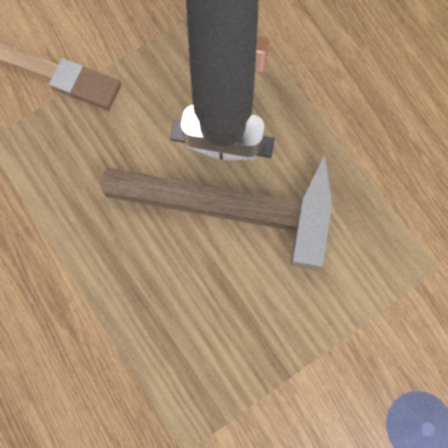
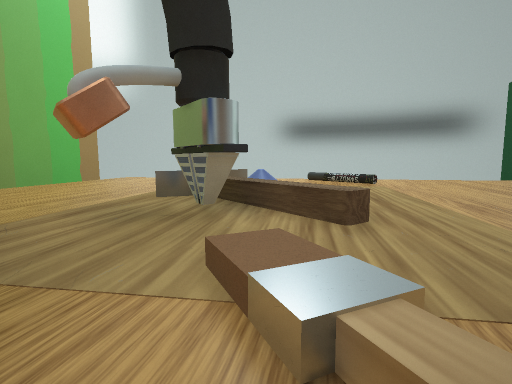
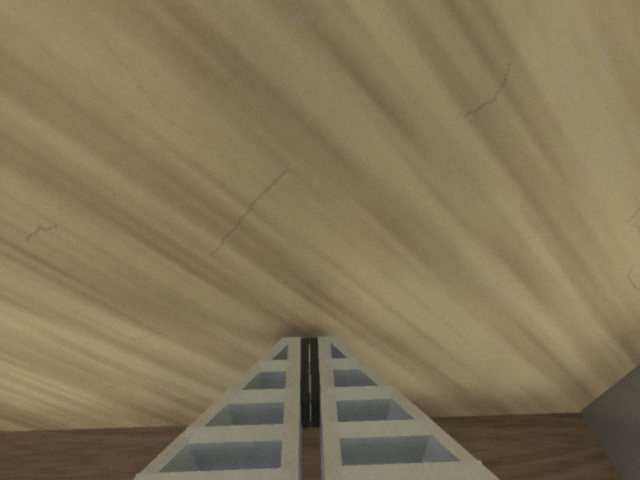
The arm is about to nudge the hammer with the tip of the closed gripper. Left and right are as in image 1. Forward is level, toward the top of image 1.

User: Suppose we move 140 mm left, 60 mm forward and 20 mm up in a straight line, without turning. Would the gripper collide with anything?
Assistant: No.
